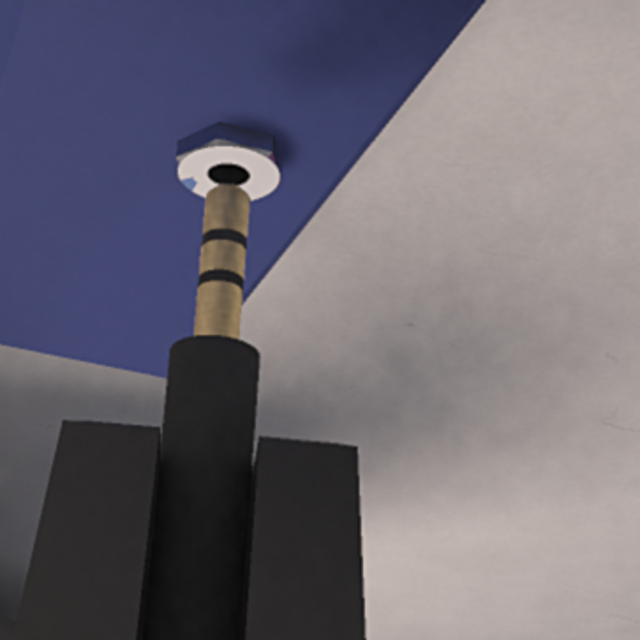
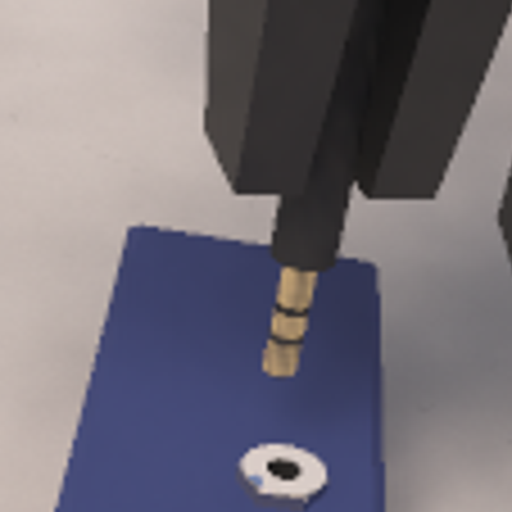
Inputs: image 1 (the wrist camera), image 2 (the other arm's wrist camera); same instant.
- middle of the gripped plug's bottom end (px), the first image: [228, 192]
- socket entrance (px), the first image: [228, 174]
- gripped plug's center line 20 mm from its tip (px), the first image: [208, 427]
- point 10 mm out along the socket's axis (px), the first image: [218, 279]
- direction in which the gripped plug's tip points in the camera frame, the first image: [0.09, -0.96, 0.28]
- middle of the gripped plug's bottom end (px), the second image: [278, 372]
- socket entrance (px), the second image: [284, 469]
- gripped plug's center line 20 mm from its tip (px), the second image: [313, 202]
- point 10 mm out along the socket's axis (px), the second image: [302, 388]
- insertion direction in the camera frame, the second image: [-0.08, 0.92, 0.37]
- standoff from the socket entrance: 7 mm
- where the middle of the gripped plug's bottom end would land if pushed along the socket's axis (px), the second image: [267, 424]
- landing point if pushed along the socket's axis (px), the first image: [235, 119]
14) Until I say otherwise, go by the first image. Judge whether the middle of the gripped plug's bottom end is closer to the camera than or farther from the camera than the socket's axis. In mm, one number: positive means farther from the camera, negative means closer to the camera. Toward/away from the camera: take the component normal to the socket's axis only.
-8
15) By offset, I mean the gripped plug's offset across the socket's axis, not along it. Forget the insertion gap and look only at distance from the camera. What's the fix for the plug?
Move it away from the camera.
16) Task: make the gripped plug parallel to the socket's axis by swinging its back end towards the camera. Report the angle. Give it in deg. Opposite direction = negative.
0
